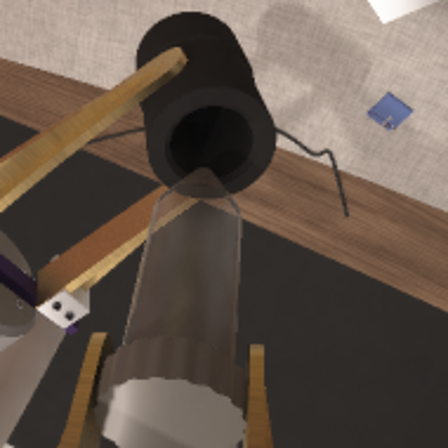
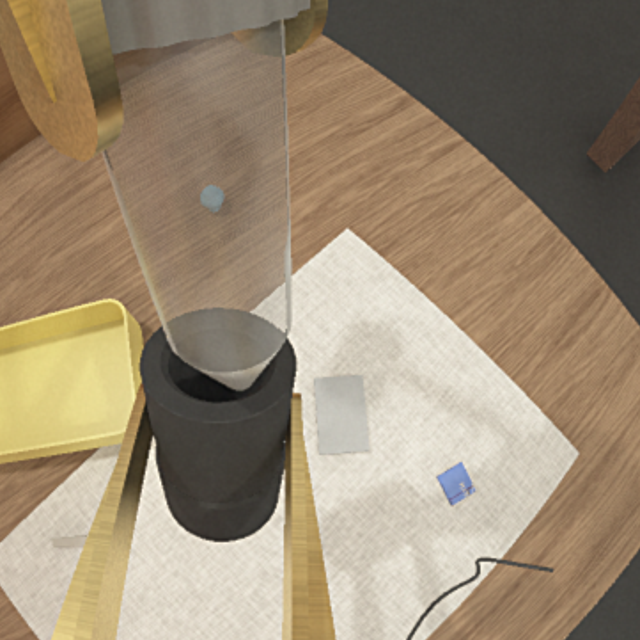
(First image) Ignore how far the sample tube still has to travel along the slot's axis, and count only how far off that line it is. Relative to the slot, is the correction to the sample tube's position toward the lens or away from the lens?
Toward the lens

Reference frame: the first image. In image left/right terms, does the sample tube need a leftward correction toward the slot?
No

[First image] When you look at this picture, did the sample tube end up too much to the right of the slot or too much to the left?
left

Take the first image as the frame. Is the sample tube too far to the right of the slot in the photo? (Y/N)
N

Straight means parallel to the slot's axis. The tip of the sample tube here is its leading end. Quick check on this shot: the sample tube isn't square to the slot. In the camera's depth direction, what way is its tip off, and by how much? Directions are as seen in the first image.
Away from the camera, 2°

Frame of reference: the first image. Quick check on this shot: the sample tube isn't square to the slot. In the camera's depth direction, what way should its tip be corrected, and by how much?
Toward the camera, 2°

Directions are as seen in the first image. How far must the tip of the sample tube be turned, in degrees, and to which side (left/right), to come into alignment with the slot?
12 degrees, left

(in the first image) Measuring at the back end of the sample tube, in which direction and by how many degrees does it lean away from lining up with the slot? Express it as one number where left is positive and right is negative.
+12°
